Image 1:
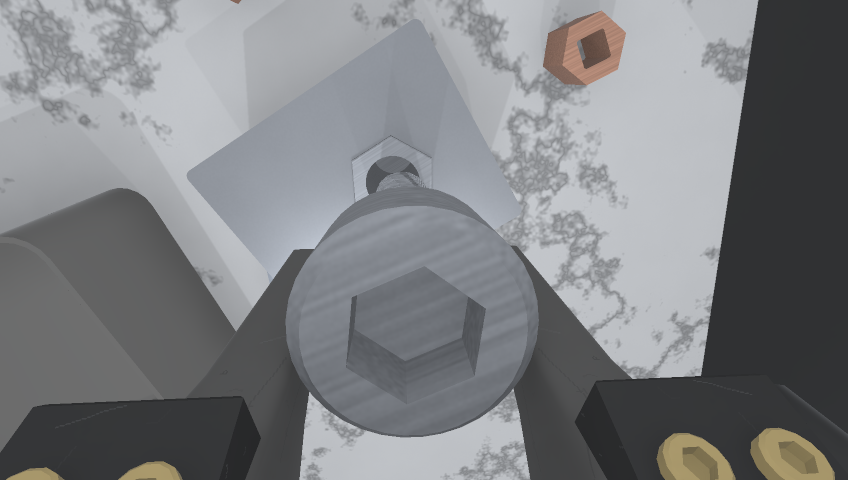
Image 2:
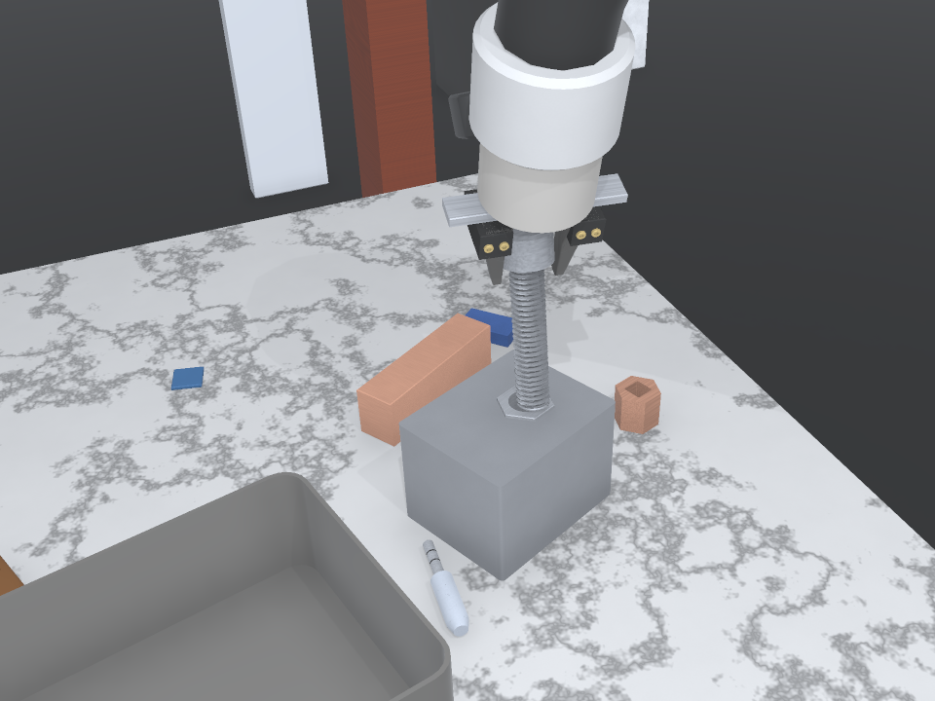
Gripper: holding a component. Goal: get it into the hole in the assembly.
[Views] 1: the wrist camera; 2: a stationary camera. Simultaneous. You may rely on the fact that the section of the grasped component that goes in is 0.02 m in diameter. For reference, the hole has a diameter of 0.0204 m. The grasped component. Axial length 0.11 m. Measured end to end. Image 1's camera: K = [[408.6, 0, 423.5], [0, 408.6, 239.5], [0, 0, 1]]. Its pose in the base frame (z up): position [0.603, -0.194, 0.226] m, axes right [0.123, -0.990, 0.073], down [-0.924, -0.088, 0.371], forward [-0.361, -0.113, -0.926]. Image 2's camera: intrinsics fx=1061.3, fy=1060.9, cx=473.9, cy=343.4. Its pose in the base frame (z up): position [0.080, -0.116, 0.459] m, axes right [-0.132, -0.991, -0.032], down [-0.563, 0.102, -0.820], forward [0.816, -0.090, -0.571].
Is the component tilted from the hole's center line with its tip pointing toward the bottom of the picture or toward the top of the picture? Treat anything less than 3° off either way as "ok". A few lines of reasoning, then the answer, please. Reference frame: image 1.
Tip at (401, 197)
50 mm back along its center line: (404, 226)
If it were straight, that would be at (406, 249)
The difference has a component of 22.3 px toward the top of the picture
At about 3.54 px/mm, that's 22.3 / 3.54 = 6.3 mm
Its back end leans asin(6.3 / 50) = 7° that way, so its tip points toward the bottom of the picture
Final answer: down
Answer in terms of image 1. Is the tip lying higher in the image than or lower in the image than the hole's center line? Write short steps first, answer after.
Tip at (401, 197), hole at (393, 183)
Gap along the axis ≈ 1.7 mm
Pushed straight in, it lands at (401, 196)
Its miss has a component of 13.3 px toward the bottom of the picture
Scale that way ≈ 2.57 px/mm
Offset = 13.3 / 2.57 = 5.2 mm
Final answer: lower
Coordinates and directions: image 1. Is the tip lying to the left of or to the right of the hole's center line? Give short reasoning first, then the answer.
Tip at (401, 197), hole at (393, 183)
Gap along the axis ≈ 1.7 mm
Pushed straight in, it lands at (401, 196)
Its miss has a component of 8.4 px to the right
Scale that way ≈ 2.64 px/mm
Offset = 8.4 / 2.64 = 3.2 mm
Final answer: right
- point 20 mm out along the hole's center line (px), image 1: (393, 197)
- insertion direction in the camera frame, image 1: [-0.07, -0.37, 0.93]
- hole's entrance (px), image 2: (525, 400)
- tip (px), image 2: (533, 402)
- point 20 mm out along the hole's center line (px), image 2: (525, 373)
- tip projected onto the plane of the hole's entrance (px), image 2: (533, 405)
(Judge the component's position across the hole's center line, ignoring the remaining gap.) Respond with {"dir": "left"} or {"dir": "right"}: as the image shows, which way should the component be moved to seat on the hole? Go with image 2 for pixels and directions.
{"dir": "left"}
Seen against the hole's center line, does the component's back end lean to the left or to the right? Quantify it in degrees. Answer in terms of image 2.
2° left
